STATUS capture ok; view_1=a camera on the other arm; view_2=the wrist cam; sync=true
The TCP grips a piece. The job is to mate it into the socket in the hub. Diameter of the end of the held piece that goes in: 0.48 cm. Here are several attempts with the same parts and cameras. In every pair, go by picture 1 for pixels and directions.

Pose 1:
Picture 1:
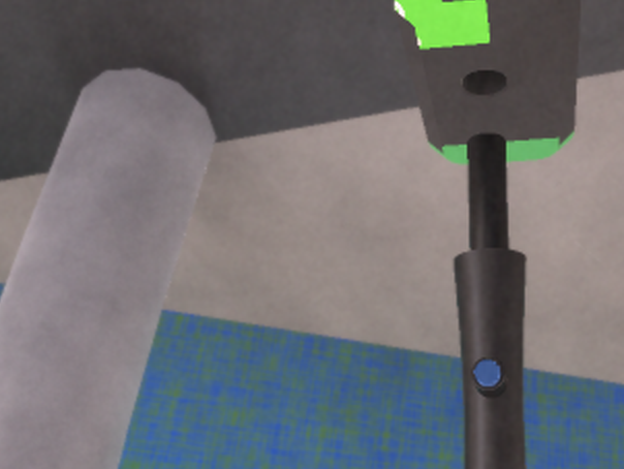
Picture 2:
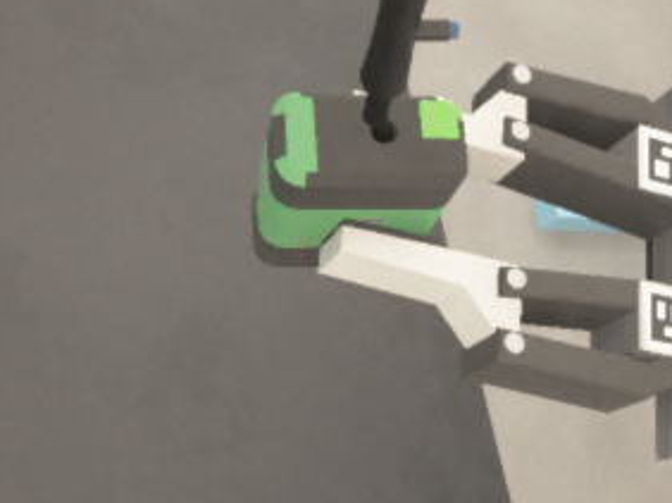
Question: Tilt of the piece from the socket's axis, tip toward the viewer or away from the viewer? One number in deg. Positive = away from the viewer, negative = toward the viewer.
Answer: -5

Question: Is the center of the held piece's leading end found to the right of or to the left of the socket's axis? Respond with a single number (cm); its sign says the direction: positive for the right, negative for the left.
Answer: 0.01
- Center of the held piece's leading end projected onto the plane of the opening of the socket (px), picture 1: (485, 98)

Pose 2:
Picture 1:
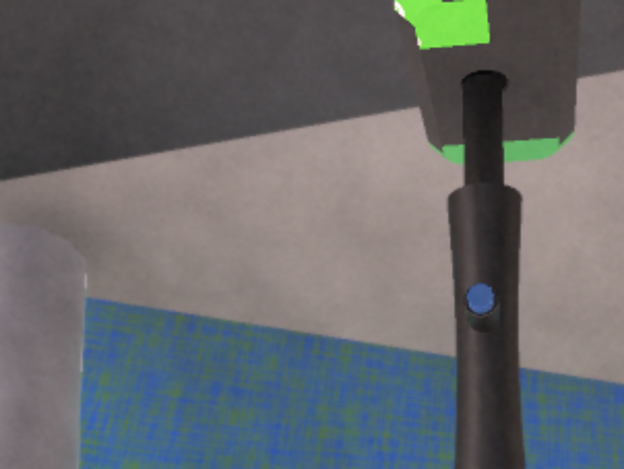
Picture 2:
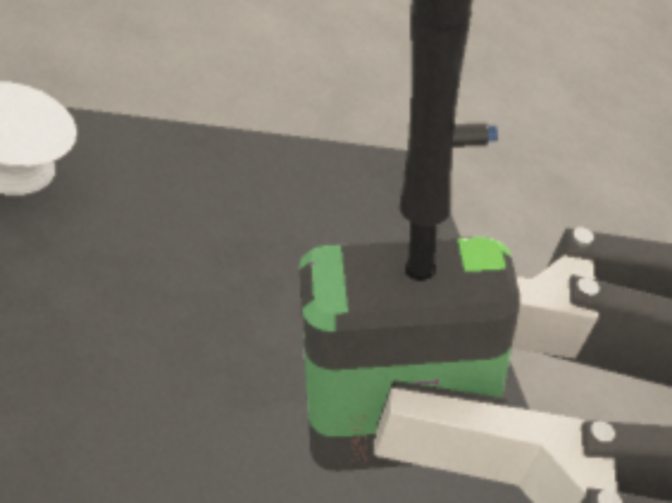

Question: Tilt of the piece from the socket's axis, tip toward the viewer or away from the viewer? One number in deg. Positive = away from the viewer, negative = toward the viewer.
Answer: 0

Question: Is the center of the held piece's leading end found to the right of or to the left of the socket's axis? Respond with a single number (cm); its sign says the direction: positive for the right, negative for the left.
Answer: -0.03
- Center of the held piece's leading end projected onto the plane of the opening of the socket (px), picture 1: (482, 83)

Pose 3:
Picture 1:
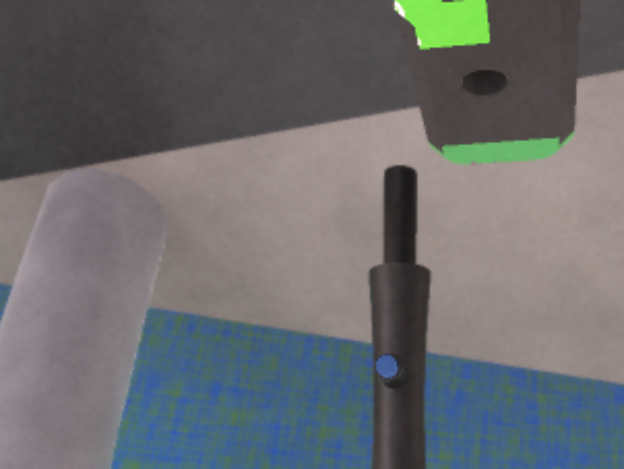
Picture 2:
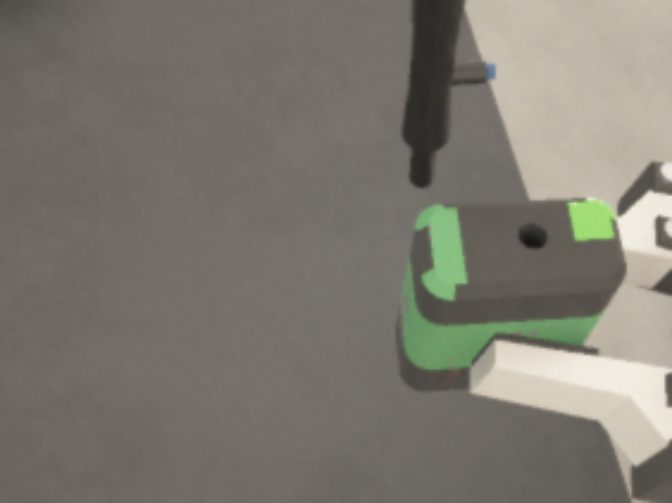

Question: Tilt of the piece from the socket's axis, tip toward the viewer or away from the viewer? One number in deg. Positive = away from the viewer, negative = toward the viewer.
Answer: -3

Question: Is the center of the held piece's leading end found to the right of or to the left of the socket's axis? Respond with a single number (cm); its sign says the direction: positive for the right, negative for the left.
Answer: -1.12
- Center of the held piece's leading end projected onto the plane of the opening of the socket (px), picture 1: (400, 170)

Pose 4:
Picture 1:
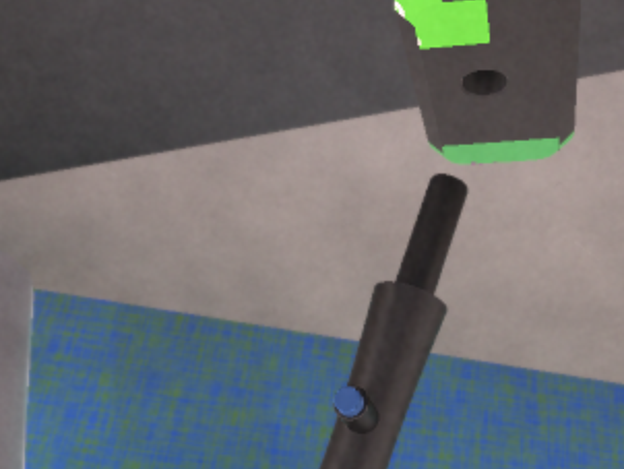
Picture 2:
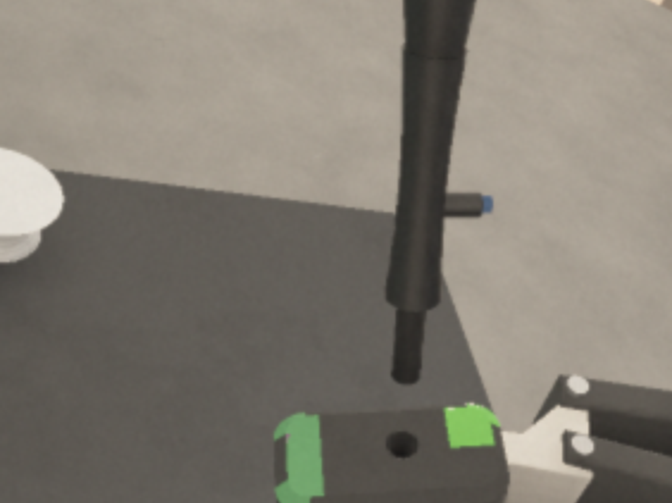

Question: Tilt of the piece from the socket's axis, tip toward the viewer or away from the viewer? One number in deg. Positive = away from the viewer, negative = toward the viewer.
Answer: 2

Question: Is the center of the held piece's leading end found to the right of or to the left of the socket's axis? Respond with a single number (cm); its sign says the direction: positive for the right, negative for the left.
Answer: -0.44
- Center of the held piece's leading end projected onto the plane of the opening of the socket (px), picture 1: (448, 86)
